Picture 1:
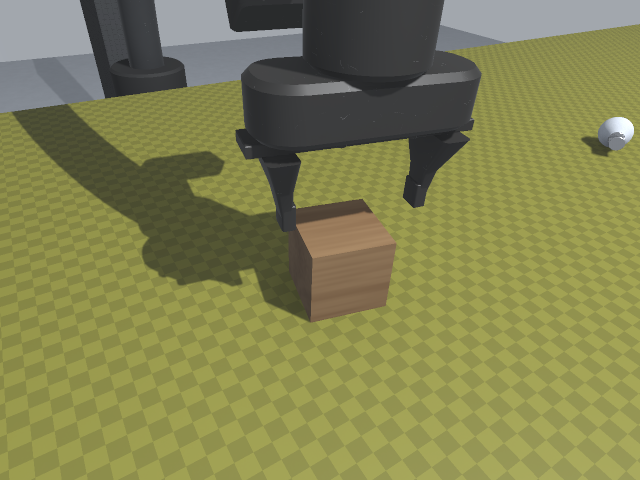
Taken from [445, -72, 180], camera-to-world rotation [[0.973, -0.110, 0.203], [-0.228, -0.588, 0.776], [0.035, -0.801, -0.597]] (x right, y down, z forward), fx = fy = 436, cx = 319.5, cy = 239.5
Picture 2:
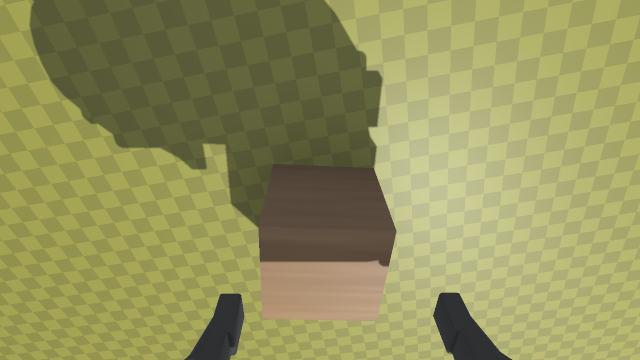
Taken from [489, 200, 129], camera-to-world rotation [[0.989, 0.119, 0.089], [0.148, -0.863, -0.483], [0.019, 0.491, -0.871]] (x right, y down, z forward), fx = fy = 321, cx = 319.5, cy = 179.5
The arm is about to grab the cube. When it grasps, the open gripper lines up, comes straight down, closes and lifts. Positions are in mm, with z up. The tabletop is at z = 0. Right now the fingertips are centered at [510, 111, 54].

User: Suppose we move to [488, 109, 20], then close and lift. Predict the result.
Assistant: A finger hits the cube on the way in.
